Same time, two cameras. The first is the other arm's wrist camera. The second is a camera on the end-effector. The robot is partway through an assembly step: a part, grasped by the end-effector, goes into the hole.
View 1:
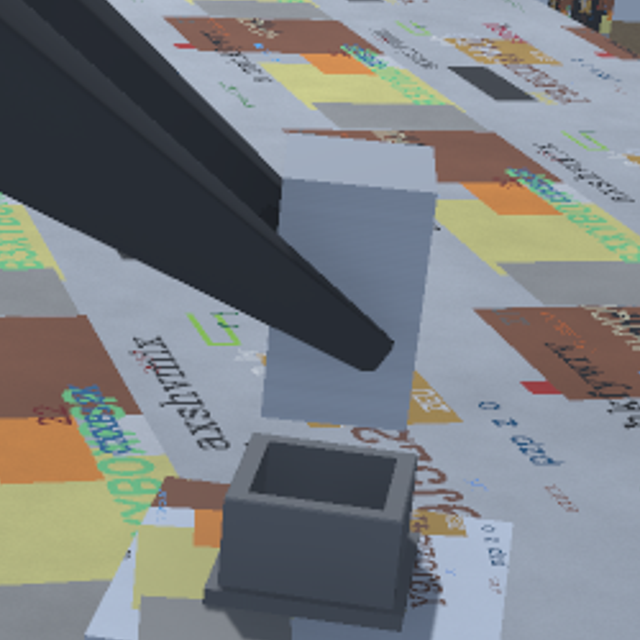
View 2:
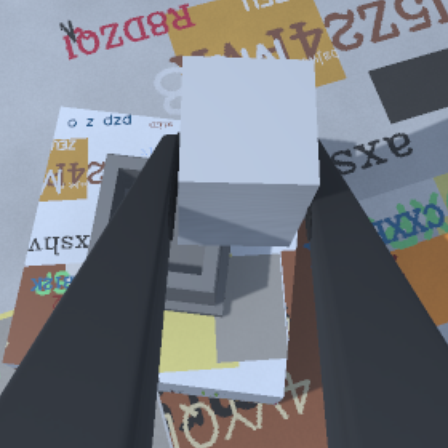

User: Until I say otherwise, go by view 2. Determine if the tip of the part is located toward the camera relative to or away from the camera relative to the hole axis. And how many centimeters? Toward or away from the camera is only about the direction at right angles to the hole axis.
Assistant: Toward, 0.19 cm

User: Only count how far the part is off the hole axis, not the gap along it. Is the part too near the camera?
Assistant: Yes

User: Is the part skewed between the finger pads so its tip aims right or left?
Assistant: Left

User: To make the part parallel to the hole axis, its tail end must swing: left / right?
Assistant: Left

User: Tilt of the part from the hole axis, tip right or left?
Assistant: Left

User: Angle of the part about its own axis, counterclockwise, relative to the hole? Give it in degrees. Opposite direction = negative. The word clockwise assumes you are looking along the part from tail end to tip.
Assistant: +7

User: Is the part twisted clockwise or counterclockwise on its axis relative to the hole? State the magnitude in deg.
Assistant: Counterclockwise, 7°

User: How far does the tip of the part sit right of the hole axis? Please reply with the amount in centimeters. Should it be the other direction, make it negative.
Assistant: +1.70

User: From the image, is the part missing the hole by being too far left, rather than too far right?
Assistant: No

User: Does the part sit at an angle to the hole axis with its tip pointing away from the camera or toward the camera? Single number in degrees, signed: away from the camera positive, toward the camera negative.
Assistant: 0
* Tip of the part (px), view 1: (334, 394)
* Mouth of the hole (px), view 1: (324, 474)
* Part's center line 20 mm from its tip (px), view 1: (347, 277)
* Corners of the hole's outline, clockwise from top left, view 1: (269, 441), (397, 458), (384, 510), (247, 492)
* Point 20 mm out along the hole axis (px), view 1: (335, 366)
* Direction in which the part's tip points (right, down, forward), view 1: [-0.09, 0.87, 0.49]
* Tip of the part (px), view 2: (234, 192)
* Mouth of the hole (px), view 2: (158, 220)
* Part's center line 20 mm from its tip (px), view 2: (241, 158)
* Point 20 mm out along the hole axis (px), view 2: (152, 193)
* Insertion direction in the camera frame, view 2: [-0.03, 0.42, 0.91]
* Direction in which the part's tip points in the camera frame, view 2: [-0.07, 0.43, 0.90]
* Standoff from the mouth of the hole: 2.15 cm
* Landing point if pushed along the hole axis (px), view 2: (232, 221)
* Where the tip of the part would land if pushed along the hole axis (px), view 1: (322, 515)

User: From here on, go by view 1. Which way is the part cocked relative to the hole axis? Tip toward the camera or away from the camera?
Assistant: Away
